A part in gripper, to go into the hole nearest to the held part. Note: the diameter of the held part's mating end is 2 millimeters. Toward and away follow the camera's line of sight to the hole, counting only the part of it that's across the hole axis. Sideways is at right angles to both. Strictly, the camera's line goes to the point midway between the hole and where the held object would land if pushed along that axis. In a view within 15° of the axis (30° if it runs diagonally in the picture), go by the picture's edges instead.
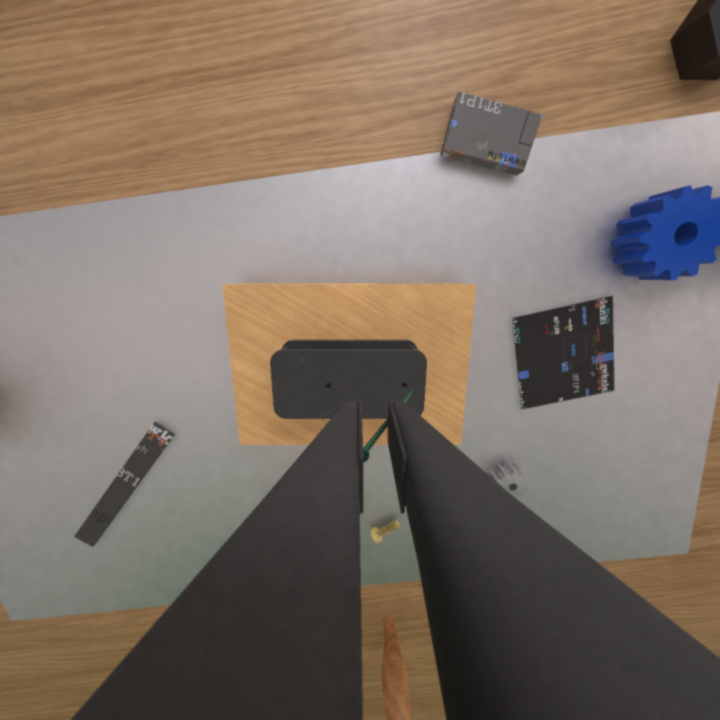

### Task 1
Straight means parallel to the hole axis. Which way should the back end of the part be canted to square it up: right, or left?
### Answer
It should be canted right.
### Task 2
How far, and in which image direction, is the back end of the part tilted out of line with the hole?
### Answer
18° to the left
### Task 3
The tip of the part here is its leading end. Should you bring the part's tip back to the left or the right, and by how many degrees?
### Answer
The left, 18°
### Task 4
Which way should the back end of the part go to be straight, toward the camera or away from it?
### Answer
Away from the camera, by 14°.
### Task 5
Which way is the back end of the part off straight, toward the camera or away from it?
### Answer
Toward the camera, by 14°.
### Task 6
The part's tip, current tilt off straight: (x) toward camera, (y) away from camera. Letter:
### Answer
y
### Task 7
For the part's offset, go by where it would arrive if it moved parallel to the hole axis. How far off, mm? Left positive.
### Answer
-4 mm
